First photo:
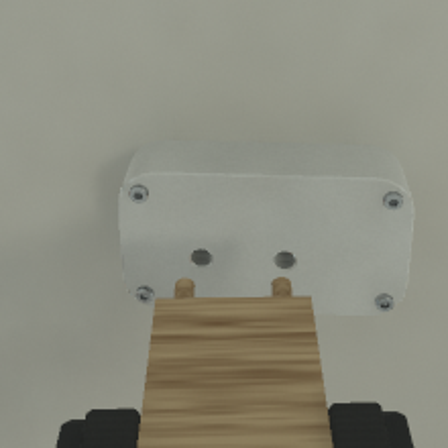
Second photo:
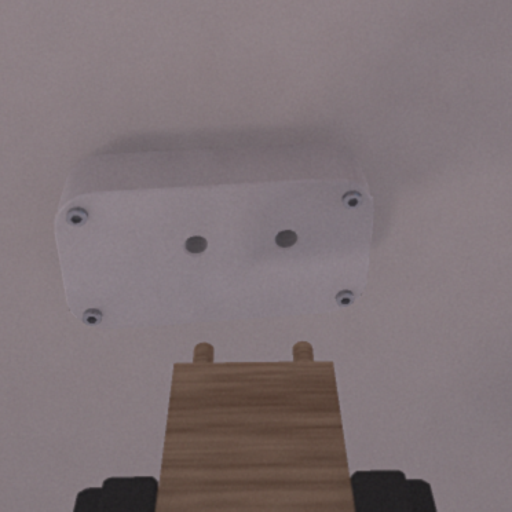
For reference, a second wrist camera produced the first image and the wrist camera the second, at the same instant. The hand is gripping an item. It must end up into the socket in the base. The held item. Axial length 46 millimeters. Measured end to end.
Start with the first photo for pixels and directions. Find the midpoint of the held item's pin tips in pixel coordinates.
[233, 282]
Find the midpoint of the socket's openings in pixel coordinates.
[242, 260]
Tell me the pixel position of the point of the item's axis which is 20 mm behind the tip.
[234, 374]
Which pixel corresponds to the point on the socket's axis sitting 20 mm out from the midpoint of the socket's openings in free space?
[238, 330]
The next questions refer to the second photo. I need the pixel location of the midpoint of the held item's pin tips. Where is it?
[253, 347]
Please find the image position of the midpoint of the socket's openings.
[241, 243]
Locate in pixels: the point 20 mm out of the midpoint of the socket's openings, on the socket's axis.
[247, 317]
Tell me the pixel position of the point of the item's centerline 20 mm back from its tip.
[254, 440]
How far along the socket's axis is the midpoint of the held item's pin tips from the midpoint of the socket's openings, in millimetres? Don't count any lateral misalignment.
18.1 mm
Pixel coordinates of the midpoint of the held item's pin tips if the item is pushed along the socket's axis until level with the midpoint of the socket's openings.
[247, 278]
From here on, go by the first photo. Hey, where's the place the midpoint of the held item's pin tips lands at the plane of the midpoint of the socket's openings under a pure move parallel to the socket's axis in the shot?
[237, 223]
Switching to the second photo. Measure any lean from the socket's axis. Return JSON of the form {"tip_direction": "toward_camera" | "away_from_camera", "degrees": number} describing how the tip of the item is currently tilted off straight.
{"tip_direction": "away_from_camera", "degrees": 4}
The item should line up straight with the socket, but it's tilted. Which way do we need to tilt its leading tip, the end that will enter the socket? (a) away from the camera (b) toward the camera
b
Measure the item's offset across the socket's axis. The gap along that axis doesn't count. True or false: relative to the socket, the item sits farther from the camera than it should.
True
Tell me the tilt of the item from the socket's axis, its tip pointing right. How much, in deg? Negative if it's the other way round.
+4
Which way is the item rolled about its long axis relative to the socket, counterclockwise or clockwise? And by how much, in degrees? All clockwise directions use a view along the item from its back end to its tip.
Clockwise, 1 deg
